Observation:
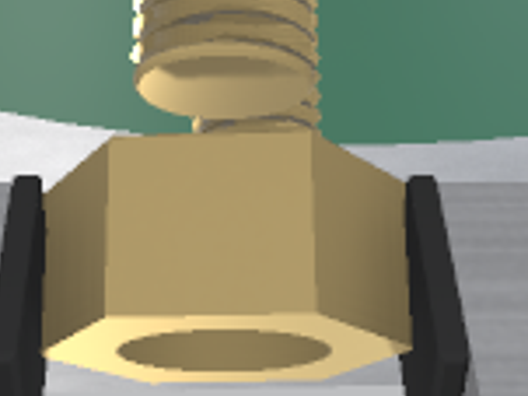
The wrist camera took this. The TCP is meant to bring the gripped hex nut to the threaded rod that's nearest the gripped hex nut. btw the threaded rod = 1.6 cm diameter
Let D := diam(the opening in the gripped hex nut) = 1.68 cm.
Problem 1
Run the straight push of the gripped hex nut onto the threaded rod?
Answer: Yes. It's lined up and straight, so slide it straight on.
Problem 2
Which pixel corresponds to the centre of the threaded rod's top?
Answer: (224,89)
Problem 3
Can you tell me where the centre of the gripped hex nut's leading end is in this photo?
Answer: (222,184)
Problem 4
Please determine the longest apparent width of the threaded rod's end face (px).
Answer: 171 px
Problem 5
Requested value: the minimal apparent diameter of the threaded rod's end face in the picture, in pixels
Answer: 63 px
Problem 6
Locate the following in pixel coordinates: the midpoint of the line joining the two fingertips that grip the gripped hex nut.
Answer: (223,241)
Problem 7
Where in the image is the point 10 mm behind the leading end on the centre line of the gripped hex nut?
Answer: (223,306)
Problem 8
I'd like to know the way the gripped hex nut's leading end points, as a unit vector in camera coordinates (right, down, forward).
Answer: [0.00, -0.91, 0.41]
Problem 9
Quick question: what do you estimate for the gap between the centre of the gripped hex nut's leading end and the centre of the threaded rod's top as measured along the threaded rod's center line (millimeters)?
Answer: 8.5 mm
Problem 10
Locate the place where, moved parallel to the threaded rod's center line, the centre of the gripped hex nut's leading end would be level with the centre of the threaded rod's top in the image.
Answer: (223,87)
